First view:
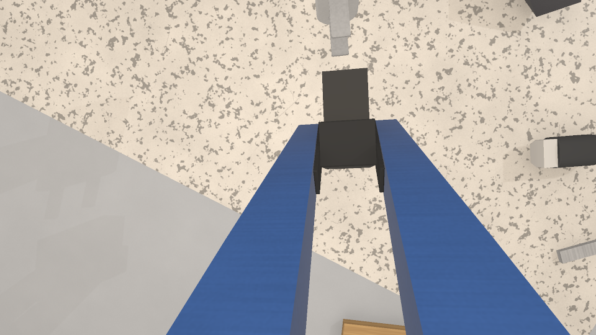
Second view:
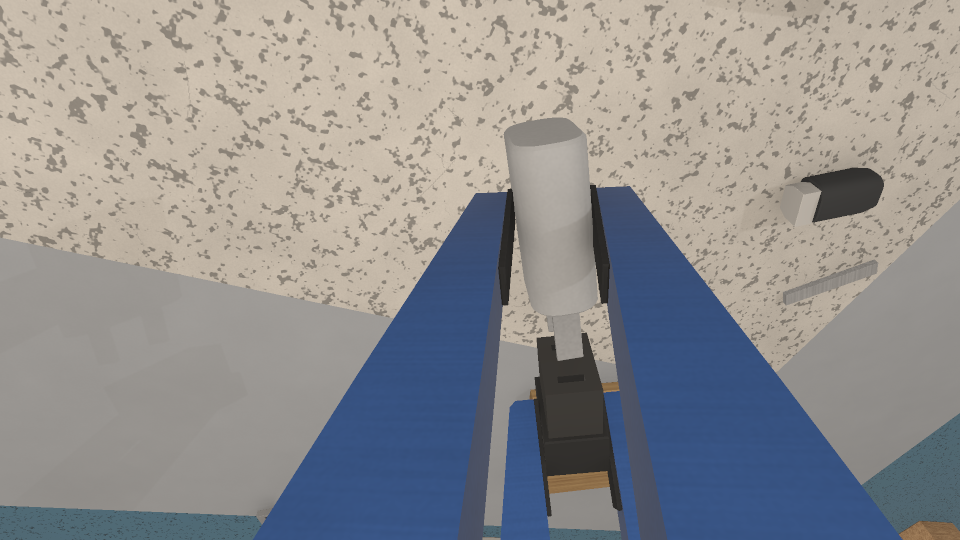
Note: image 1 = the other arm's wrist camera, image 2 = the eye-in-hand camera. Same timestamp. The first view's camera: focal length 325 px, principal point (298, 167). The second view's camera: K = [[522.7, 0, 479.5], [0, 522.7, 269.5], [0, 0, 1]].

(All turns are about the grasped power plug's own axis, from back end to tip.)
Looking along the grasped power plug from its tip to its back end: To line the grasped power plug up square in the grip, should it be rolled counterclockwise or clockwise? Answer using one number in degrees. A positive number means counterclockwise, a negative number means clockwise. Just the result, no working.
+9
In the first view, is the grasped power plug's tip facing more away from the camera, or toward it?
toward
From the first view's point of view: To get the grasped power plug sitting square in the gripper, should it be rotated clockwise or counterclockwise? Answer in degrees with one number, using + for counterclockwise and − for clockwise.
+9
